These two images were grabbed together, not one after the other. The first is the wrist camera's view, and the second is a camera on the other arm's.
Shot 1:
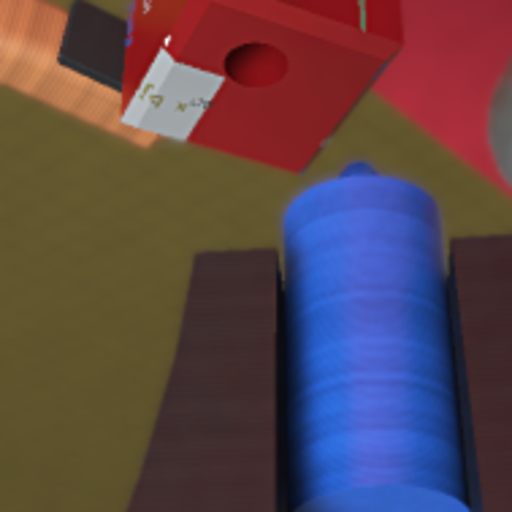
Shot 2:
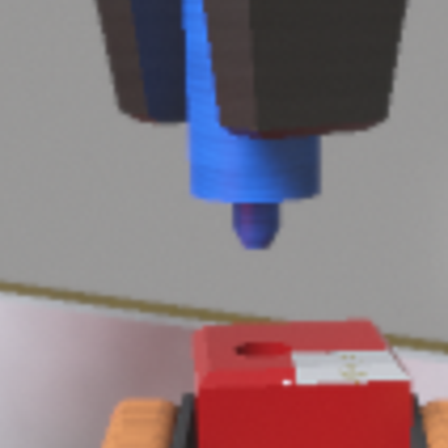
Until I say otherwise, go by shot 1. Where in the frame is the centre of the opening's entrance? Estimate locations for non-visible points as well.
(256, 65)

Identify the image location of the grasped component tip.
(359, 171)

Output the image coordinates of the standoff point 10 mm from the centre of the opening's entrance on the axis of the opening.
(256, 148)

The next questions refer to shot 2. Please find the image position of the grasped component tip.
(257, 247)

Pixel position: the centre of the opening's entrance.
(262, 349)

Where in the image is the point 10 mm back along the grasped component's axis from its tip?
(255, 156)

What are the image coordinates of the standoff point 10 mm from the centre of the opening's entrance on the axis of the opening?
(260, 255)

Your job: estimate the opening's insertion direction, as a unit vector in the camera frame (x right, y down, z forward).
[0.01, 0.95, 0.30]

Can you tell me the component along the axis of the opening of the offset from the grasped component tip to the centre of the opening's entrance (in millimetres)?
8.8

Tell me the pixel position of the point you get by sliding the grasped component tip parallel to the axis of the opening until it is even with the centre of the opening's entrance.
(258, 323)

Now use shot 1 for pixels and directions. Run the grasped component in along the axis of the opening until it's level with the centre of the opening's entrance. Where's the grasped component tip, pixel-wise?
(355, 100)

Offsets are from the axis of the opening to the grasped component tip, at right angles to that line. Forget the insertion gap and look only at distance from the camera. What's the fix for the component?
Move it toward the camera.

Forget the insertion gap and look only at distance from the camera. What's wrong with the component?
Too far from the camera.

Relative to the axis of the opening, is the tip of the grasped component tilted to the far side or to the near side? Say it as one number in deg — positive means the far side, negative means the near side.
0
